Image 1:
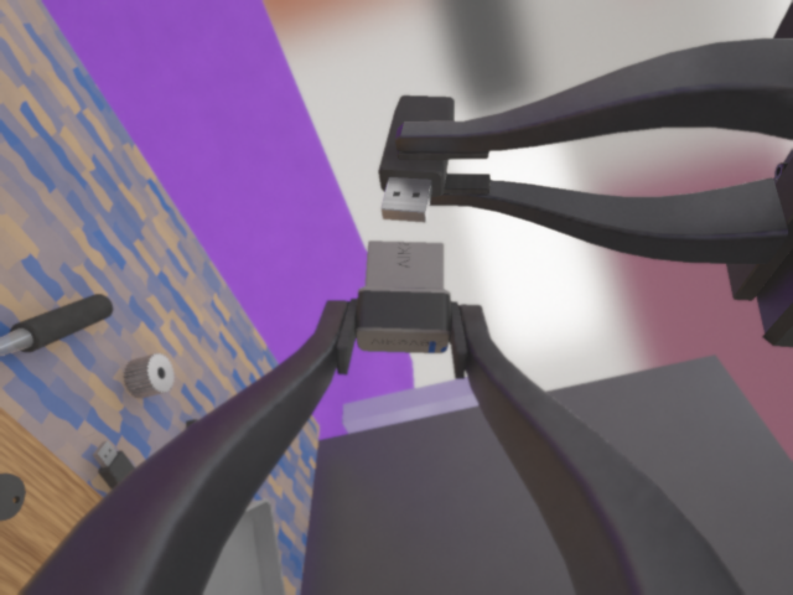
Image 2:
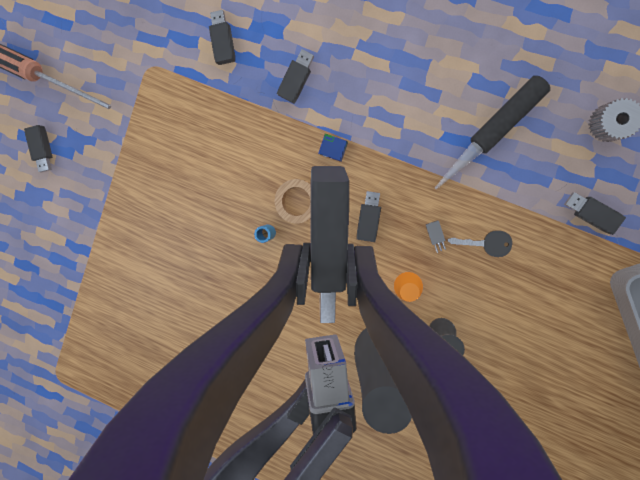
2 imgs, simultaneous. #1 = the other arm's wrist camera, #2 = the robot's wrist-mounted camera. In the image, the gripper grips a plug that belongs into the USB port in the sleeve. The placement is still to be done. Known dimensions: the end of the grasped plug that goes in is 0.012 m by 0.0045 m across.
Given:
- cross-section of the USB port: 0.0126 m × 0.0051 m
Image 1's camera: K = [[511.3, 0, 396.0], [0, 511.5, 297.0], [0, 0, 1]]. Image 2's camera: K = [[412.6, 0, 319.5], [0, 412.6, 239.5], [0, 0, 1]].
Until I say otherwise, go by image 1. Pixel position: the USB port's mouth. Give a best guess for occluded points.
(405, 253)
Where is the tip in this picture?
(403, 216)
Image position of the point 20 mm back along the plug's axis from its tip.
(415, 163)
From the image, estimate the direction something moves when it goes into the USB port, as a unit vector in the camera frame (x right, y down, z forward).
[-0.04, 0.89, -0.45]
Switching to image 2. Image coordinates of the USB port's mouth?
(324, 350)
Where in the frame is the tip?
(326, 312)
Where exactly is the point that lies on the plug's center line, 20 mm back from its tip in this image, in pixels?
(327, 254)
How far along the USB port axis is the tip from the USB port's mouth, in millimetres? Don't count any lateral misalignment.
12.7 mm
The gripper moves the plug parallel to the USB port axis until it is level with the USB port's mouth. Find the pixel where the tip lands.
(330, 348)
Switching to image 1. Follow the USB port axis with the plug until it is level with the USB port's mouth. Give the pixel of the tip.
(401, 257)
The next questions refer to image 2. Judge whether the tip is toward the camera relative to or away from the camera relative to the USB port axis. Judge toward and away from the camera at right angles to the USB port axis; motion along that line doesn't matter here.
Away
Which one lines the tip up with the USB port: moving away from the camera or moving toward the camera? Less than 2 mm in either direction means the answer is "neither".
neither
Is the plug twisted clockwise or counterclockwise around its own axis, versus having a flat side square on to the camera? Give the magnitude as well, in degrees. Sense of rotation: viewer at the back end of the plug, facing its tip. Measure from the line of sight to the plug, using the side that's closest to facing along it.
Counterclockwise, 3 deg
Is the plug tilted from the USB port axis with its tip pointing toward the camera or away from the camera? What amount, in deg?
Away, 7 deg
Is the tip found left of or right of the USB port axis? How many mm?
Right, 1.9 mm
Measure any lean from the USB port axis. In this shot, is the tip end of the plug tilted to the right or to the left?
It's tilted to the left.
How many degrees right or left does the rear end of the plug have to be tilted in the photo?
6° left.
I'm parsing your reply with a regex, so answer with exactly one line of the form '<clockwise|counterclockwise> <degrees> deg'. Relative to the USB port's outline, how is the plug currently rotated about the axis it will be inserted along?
clockwise 5 deg
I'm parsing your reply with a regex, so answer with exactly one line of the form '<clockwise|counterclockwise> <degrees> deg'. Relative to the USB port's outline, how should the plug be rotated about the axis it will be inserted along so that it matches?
counterclockwise 5 deg
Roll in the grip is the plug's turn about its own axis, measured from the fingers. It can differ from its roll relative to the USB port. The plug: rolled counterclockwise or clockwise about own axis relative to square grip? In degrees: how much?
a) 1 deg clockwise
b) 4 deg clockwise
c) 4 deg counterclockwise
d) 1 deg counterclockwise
c
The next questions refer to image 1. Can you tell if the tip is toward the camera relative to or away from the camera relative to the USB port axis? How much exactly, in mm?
Away, 2.0 mm
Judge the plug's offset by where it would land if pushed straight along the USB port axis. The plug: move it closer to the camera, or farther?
Closer
